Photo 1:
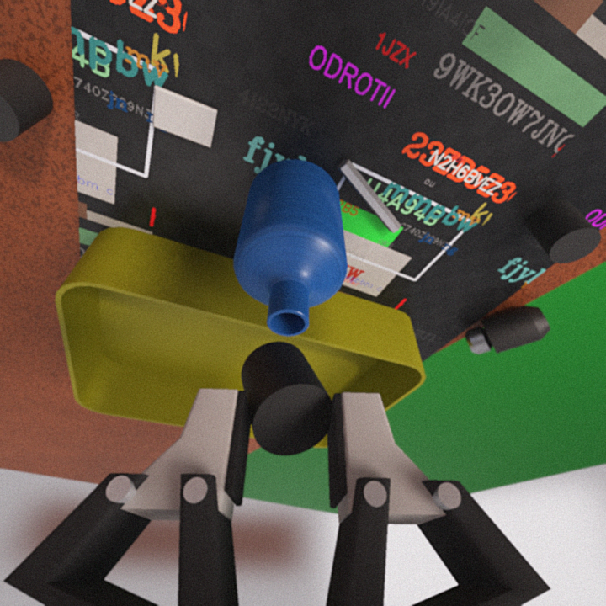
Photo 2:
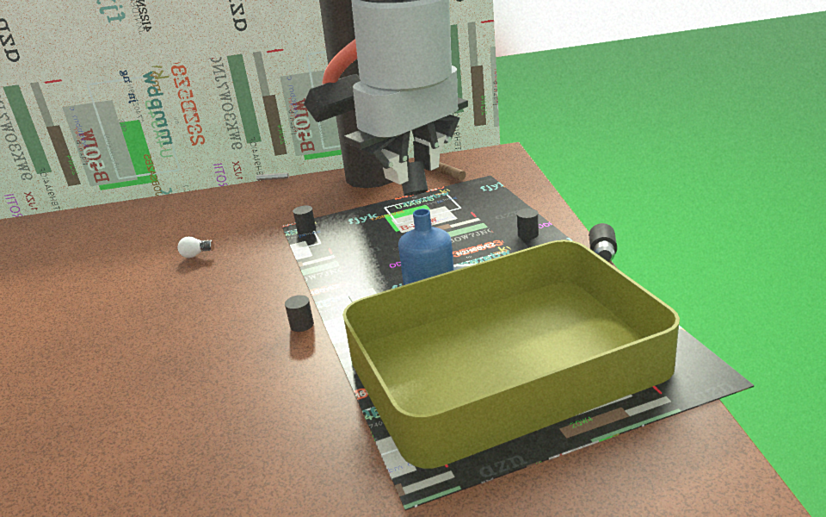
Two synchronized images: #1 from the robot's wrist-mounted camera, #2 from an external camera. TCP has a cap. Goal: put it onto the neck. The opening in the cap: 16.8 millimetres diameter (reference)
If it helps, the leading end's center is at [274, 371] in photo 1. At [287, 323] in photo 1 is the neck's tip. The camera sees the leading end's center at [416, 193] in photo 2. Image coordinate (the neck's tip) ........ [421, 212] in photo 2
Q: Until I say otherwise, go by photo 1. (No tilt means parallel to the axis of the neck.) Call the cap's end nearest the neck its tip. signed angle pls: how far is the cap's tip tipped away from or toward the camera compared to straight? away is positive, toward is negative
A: +29°
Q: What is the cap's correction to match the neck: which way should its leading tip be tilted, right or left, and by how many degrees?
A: Right, 15 degrees
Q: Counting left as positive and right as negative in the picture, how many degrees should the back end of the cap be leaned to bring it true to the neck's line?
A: 15°
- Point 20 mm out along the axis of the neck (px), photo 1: [285, 372]
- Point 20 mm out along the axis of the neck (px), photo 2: [419, 191]
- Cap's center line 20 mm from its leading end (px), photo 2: [411, 170]
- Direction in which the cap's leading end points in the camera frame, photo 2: [0.19, 0.98, -0.05]
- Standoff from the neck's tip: 20 mm
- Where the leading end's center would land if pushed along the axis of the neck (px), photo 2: [418, 213]
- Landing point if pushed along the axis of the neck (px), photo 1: [278, 323]
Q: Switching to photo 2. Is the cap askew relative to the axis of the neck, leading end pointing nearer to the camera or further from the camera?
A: Nearer
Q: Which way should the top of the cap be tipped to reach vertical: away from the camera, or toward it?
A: toward
